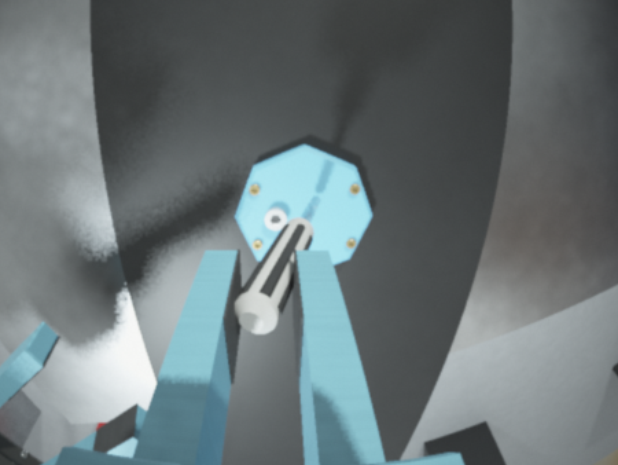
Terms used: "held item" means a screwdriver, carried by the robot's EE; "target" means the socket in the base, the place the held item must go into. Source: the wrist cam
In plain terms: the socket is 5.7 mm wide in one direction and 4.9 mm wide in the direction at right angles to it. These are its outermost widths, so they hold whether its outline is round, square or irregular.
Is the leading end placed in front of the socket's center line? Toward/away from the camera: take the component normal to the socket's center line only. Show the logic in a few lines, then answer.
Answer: Leading end at x=316, y=199, socket at x=275, y=220
Gap along the axis ≈ 0.8 mm
Pushed straight in, it lands at x=316, y=199
Its miss has a component of 14.1 px toward the viewer
Scale that way ≈ 1.76 px/mm
Offset = 14.1 / 1.76 = 8.0 mm
=> yes

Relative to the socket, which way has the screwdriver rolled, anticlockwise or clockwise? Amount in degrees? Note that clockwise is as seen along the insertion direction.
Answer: Can't tell exactly from this view: somewhere between 23° clockwise and 12° anticlockwise. A closer look or another angle would help.

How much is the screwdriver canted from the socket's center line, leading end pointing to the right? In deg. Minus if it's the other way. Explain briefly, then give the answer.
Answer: Leading end at x=316, y=199
50 mm back along its center line: x=296, y=237
If it were straight, that would be at x=329, y=237
The difference has a component of 32.8 px to the left
At about 2.52 px/mm, that's 32.8 / 2.52 = 13.0 mm
Its rear end leans asin(13.0 / 50) = 15° that way, so its leading end points to the right
=> 15

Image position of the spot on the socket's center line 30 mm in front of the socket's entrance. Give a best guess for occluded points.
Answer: x=275, y=243

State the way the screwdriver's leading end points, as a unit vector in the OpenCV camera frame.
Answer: [0.26, -0.50, 0.83]

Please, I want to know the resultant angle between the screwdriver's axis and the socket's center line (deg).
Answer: 15°
